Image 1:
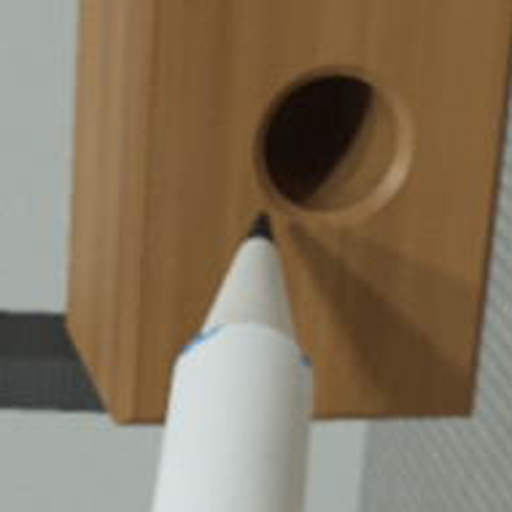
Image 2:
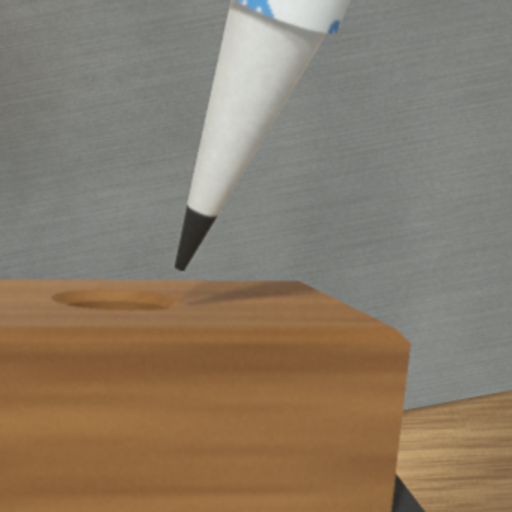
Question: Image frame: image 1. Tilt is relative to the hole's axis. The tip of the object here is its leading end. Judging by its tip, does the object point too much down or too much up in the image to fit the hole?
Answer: up
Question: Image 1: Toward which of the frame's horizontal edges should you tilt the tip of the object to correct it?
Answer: Toward the bottom edge
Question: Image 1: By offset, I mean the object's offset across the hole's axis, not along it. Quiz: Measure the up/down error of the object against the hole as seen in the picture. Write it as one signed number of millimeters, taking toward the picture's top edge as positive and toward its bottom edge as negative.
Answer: -5 mm
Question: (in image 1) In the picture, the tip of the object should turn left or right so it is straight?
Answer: left
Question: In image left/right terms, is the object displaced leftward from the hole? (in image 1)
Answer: Yes
